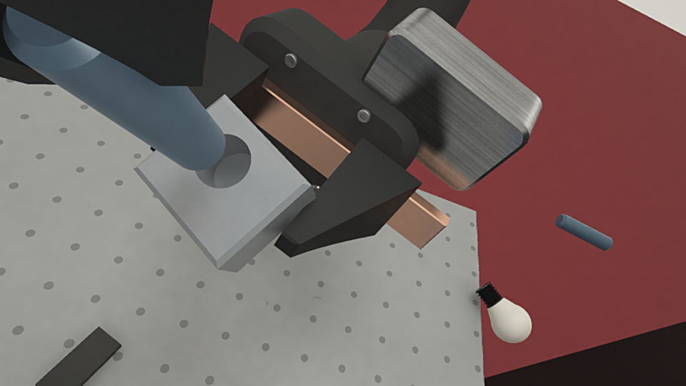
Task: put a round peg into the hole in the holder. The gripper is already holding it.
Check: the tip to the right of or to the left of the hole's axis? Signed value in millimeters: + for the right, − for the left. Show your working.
Tip at [200, 146], hole at [222, 160]
Gap along the axis ≈ 12.5 mm
Pushed straight in, it lands at [216, 162]
Its miss has a component of 5.7 px to the left
Scale that way ≈ 3.48 px/mm
Offset = 5.7 / 3.48 = 1.6 mm
So: -1.6
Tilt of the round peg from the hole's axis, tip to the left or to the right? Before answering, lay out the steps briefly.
Tip at [200, 146]
30 mm back along its center line: [146, 97]
If it were straight, that would be at [138, 87]
The difference has a component of 9.3 px to the right
At about 5.49 px/mm, that's 9.3 / 5.49 = 1.7 mm
Its rear end leans asin(1.7 / 30) = 3° that way, so its tip points to the left
So: left
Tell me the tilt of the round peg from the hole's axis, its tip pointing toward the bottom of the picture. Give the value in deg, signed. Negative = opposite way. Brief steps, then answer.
Tip at [200, 146]
30 mm back along its center line: [146, 97]
If it were straight, that would be at [138, 87]
The difference has a component of 10.2 px toward the bottom of the picture
At about 5.09 px/mm, that's 10.2 / 5.09 = 2.0 mm
Its rear end leans asin(2.0 / 30) = 4° that way, so its tip points toward the top of the picture
So: -4
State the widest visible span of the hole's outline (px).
59
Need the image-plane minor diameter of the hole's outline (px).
53
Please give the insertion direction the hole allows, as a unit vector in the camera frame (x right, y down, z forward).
[0.02, 0.24, 0.97]
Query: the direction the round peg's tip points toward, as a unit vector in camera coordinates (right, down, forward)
[-0.03, 0.18, 0.98]
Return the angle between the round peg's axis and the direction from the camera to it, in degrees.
24
